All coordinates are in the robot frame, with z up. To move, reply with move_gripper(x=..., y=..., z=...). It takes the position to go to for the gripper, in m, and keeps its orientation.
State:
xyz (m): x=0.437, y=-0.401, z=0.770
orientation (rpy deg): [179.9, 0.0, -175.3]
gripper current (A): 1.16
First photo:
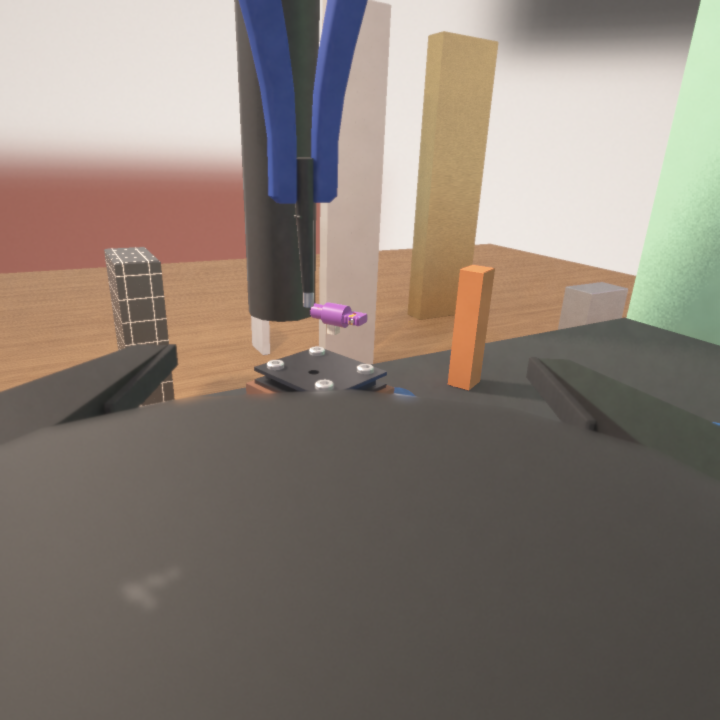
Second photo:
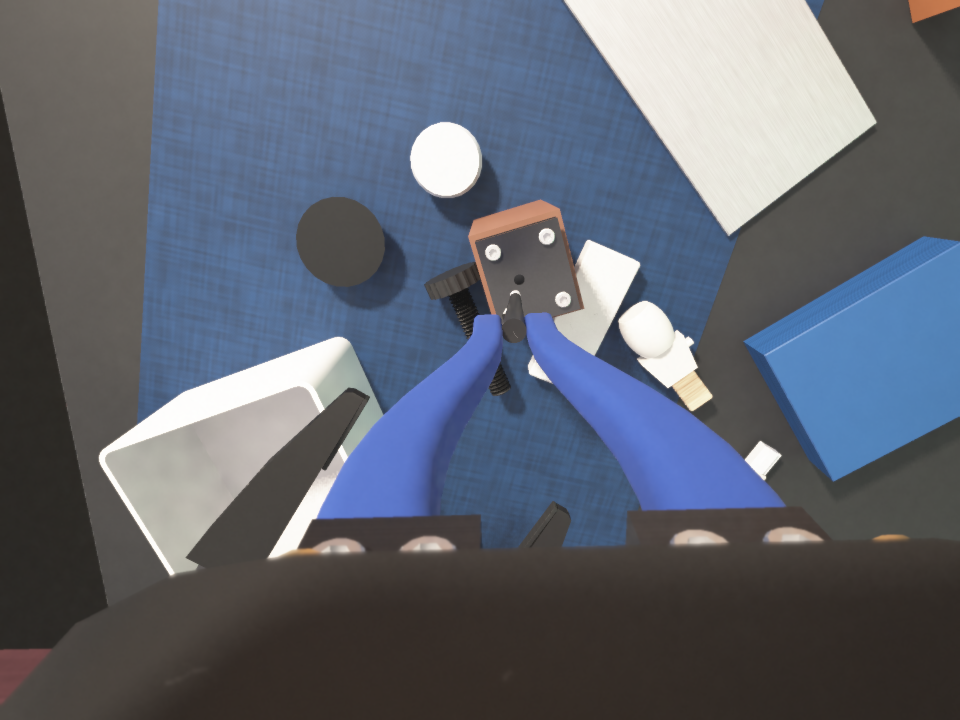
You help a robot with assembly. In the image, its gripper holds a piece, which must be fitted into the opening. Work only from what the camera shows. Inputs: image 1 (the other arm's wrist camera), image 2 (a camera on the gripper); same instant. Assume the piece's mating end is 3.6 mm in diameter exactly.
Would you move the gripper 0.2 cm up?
move_gripper(x=0.437, y=-0.401, z=0.772)
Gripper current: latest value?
1.16 A
